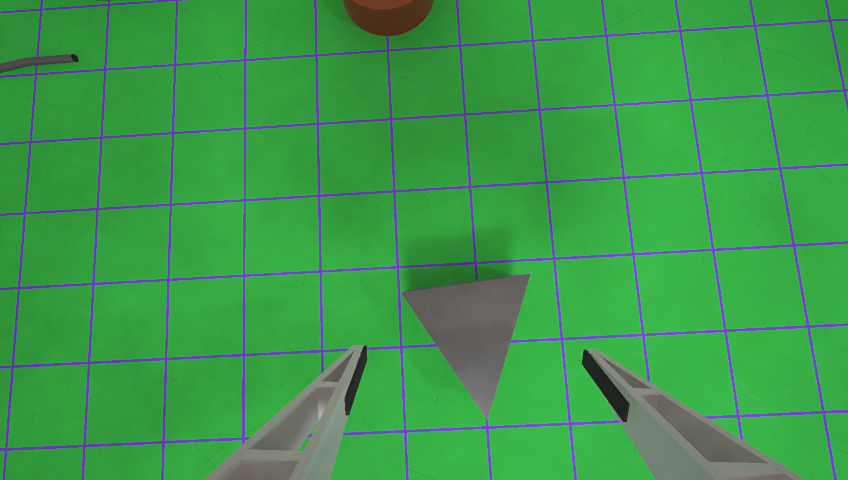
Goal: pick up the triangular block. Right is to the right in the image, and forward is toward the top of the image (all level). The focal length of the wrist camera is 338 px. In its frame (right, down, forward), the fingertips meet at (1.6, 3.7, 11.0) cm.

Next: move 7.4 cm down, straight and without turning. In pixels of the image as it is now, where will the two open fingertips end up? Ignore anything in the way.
(393, 322) and (522, 325)

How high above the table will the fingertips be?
-1.3 cm

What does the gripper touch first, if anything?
The table
